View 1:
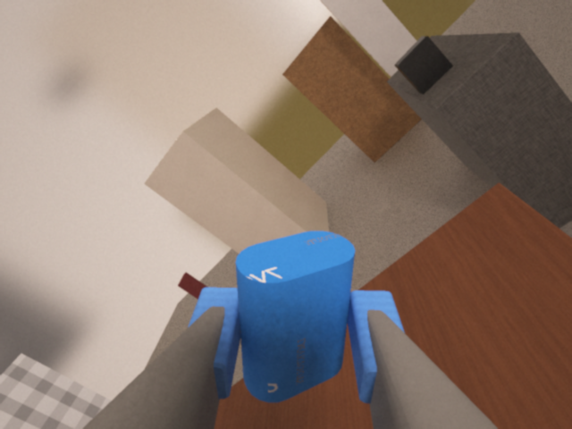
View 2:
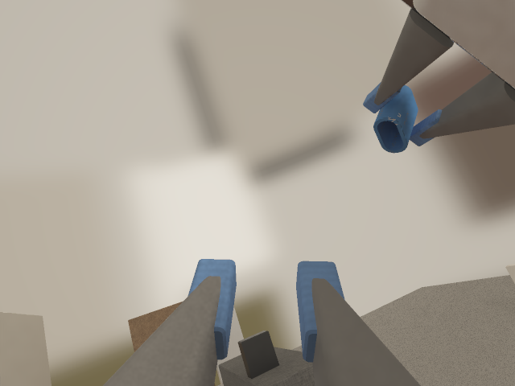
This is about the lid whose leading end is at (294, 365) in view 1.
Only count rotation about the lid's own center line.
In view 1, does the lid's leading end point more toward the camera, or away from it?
Away
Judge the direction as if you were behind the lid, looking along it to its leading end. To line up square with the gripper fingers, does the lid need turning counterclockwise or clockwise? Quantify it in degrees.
30° clockwise
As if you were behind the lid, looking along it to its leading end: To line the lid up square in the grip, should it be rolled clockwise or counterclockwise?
Clockwise
